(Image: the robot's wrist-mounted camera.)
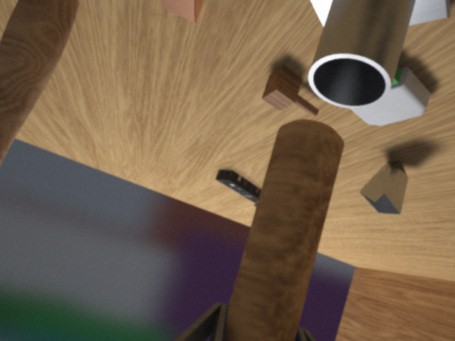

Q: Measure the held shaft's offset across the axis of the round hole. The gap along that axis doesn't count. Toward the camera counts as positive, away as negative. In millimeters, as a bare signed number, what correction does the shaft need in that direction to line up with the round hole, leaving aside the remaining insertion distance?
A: -5.9

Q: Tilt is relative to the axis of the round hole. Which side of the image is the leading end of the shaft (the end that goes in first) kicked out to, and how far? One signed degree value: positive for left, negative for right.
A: 2°

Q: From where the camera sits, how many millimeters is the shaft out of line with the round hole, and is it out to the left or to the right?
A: 6.7 mm, to the left

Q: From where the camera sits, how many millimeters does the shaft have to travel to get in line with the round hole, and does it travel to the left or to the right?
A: 6.7 mm, to the right
